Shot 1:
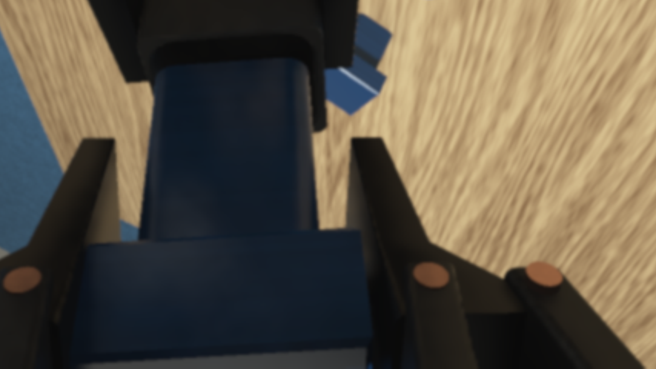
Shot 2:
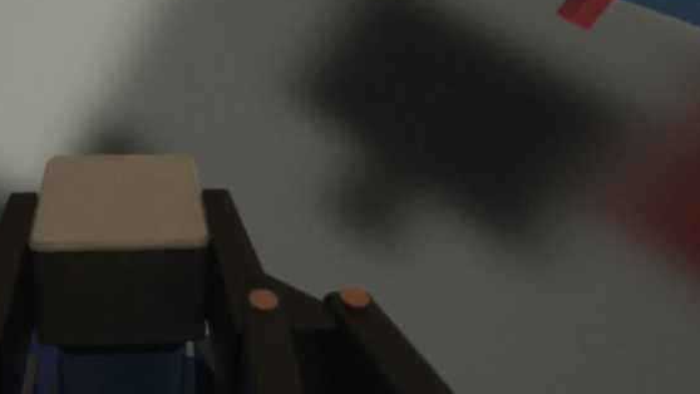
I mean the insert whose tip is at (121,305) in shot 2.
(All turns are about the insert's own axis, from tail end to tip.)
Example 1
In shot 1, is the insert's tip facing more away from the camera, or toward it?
Away
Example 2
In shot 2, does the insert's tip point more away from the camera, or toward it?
Toward
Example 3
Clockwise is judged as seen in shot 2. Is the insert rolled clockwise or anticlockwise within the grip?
Clockwise
